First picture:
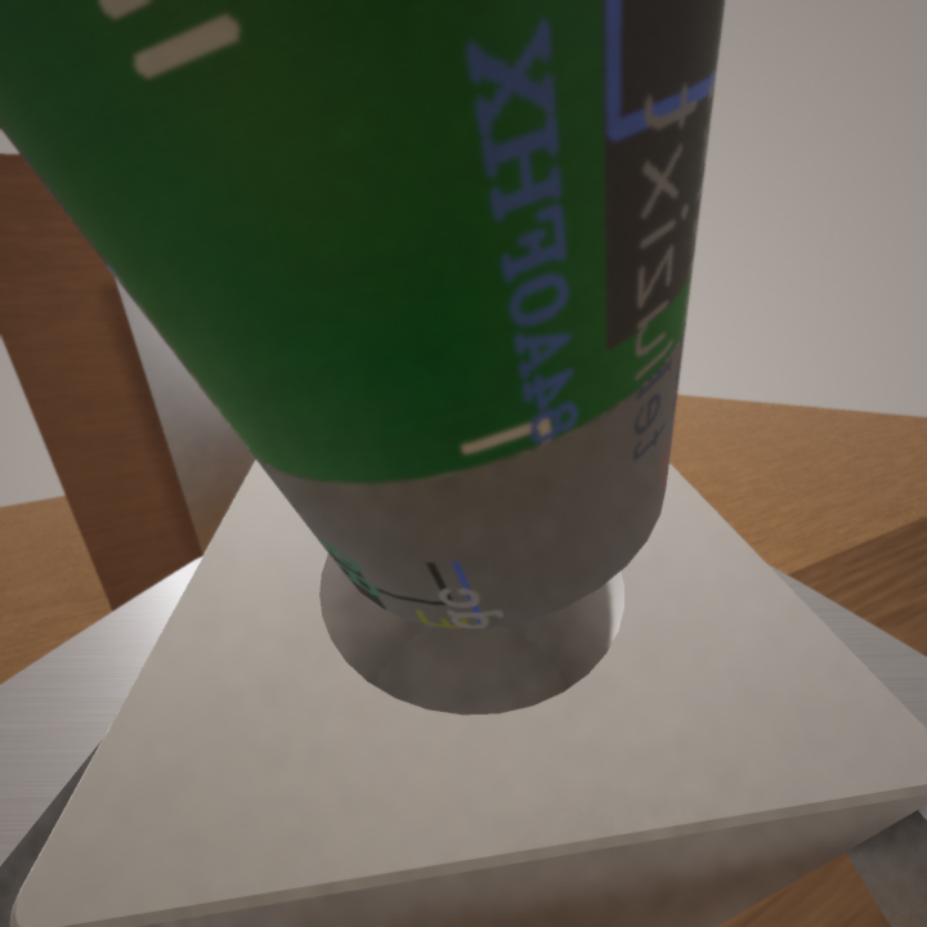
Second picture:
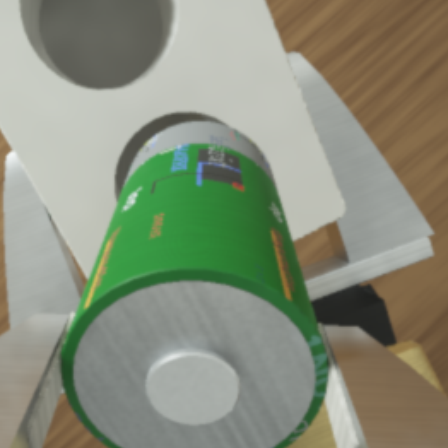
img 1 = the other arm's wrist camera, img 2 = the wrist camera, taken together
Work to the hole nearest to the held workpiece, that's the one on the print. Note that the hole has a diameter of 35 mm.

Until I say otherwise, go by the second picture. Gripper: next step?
Tilt the held workpiece's rear end 10 degrees right and 12 degrees up in the image, pivoting on its tip. Shift the held workpiece 1 mm left. Then slide it straight in.
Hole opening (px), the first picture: (471, 559)
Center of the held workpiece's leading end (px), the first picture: (485, 473)
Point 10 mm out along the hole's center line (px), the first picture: (471, 493)
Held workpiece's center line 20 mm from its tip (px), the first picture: (428, 271)
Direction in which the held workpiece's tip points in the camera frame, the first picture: [0.24, 0.73, 0.65]
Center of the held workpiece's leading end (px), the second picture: (200, 193)
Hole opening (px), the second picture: (185, 184)
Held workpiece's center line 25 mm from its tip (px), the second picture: (198, 246)
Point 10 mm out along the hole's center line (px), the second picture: (192, 191)
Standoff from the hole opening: 13 mm
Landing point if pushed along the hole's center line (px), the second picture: (191, 183)
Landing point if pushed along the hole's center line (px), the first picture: (483, 561)
